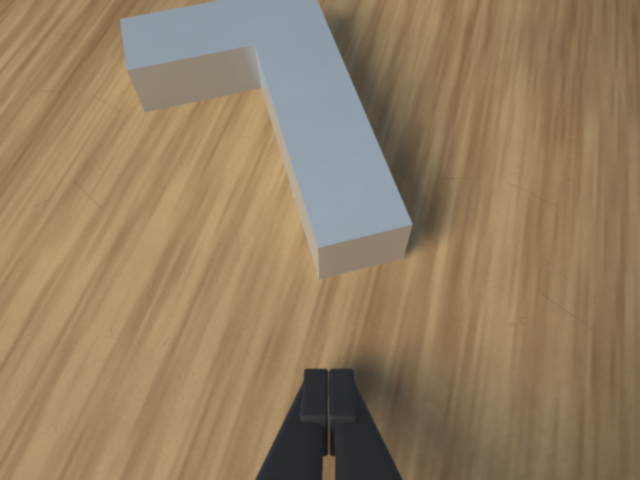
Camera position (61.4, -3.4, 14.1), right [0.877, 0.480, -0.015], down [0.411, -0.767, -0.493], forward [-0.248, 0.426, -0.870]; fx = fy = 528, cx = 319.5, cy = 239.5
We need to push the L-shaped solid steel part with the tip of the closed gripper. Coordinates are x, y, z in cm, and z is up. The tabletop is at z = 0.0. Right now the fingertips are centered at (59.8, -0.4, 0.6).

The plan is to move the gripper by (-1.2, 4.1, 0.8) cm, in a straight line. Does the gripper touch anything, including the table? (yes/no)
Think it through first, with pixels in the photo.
Path of the gripper's tip: (328, 386) to (361, 227)
Height above the table: 0.6 cm to 1.5 cm
After 3.3 cm, a finger hits the L-shaped solid steel part at (334, 247).
Answer: yes
